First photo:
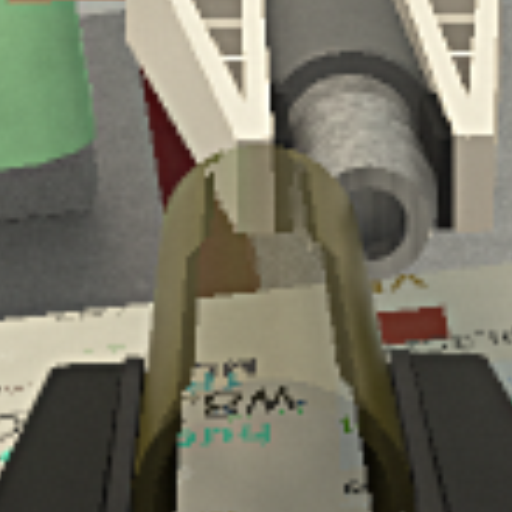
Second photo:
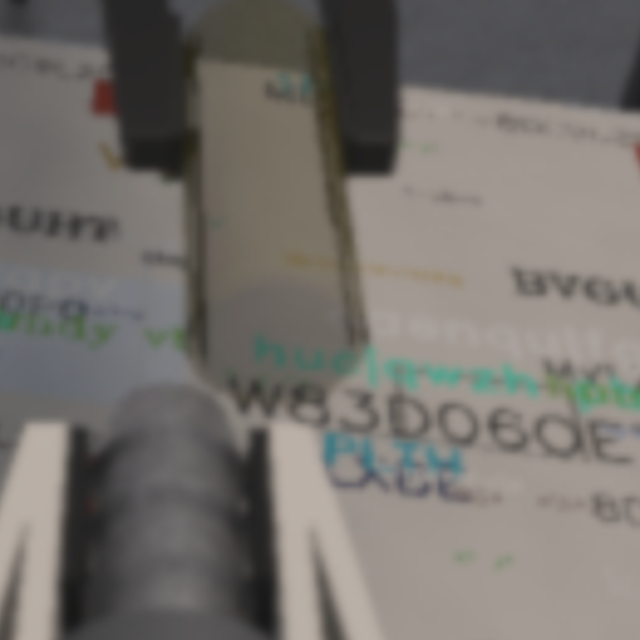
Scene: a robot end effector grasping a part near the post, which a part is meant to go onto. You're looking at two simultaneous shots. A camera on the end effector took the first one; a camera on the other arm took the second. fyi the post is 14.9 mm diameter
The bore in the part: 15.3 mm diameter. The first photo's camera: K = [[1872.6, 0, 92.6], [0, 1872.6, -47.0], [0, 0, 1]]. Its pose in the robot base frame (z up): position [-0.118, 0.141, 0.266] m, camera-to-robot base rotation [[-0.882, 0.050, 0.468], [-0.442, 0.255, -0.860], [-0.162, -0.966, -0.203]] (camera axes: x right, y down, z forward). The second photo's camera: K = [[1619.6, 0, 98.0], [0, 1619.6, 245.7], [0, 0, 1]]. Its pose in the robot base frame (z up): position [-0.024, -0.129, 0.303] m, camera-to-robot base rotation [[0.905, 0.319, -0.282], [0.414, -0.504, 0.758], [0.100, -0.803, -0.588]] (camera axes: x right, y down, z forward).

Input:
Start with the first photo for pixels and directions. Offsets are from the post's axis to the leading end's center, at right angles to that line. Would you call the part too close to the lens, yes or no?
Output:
Yes
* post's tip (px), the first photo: x=369, y=224
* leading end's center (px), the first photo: x=259, y=238
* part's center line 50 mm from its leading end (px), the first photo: x=272, y=490
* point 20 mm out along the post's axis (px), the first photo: x=386, y=299
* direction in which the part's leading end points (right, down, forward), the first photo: [0.07, -0.18, 0.98]
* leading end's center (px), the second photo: x=276, y=342
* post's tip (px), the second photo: x=168, y=427
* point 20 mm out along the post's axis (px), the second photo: x=168, y=291
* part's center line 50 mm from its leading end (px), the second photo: x=255, y=70
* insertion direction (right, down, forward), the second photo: [-0.03, 0.62, -0.79]
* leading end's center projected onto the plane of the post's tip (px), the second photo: x=281, y=412
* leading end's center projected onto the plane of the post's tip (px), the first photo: x=257, y=205
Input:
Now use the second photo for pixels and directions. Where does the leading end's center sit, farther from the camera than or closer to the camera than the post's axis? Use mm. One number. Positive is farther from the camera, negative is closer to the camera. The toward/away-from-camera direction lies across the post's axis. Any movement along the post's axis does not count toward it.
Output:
-1.5
